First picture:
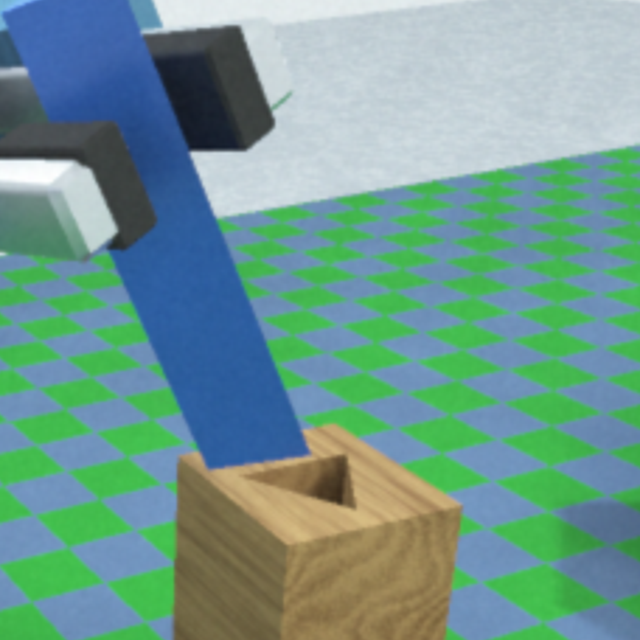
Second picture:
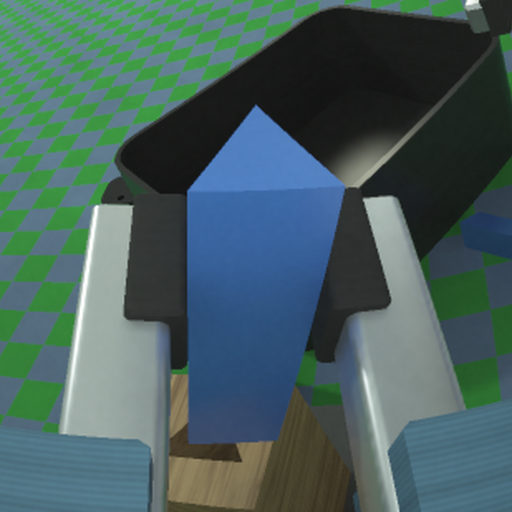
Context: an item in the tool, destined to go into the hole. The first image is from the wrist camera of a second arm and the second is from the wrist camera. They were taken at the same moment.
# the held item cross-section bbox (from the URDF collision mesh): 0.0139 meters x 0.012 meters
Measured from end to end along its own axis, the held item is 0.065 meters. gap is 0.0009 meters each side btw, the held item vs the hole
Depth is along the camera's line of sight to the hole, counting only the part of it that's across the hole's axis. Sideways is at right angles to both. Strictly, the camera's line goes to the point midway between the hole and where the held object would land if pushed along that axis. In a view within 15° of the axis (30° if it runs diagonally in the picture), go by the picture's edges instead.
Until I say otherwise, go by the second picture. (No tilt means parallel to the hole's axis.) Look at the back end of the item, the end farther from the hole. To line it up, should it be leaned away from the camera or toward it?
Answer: Away
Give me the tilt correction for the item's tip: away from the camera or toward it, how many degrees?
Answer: Toward the camera, 19°
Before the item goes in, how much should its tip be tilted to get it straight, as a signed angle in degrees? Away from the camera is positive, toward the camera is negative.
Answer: -19°
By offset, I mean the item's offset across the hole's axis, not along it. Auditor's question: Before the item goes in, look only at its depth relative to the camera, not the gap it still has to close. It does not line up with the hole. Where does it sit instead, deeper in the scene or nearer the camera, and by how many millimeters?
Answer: Nearer the camera, 6 mm
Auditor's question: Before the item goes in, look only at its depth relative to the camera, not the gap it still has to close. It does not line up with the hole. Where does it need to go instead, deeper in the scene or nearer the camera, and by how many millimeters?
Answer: Deeper in the scene, 6 mm
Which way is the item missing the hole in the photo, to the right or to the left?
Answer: It's missing it to the right.
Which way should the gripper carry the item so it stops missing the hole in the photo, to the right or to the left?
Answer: It should carry it to the left.
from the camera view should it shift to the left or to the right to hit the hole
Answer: to the left
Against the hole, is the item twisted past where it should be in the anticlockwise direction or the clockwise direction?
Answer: anticlockwise
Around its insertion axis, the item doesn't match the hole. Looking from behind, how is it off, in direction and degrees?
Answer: Counter-clockwise by 16°
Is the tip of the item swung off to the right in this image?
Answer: No.
